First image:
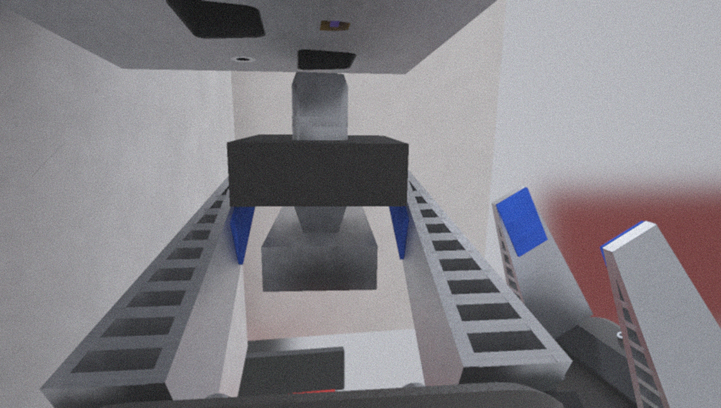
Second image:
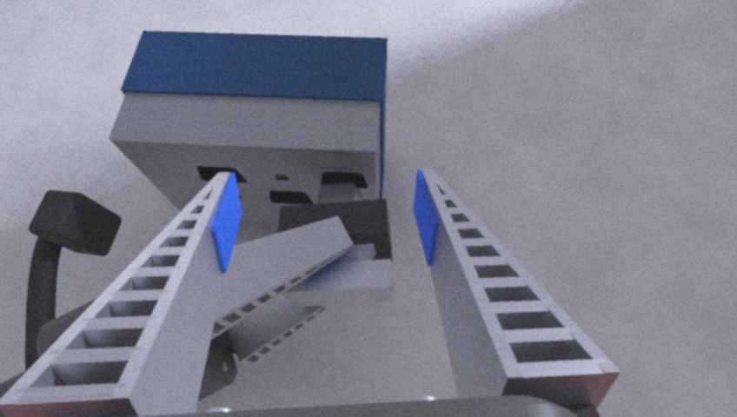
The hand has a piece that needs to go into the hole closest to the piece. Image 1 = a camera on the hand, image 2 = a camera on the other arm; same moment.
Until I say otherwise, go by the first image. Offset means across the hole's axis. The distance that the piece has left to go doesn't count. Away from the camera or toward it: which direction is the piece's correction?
Away from the camera.
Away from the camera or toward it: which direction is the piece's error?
Toward the camera.
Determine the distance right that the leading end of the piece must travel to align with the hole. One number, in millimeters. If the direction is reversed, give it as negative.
+1.8
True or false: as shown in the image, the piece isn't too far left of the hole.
False
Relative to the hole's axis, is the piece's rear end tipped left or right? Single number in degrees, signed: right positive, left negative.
-1
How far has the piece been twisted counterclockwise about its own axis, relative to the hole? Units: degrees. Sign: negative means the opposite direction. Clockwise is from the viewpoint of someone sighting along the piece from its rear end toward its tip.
+4
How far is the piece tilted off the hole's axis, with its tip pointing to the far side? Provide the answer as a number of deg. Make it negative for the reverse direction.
-6
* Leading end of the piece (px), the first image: (320, 75)
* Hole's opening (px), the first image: (325, 61)
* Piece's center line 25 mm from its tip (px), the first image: (321, 148)
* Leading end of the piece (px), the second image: (339, 189)
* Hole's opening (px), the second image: (343, 180)
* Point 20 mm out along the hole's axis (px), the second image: (340, 209)
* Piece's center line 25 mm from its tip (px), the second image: (340, 227)
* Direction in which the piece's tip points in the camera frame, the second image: [-0.04, -0.91, 0.42]
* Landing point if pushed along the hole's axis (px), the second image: (340, 181)
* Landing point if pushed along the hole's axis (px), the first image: (320, 59)
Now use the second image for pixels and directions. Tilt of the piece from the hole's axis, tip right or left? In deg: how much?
6 degrees left
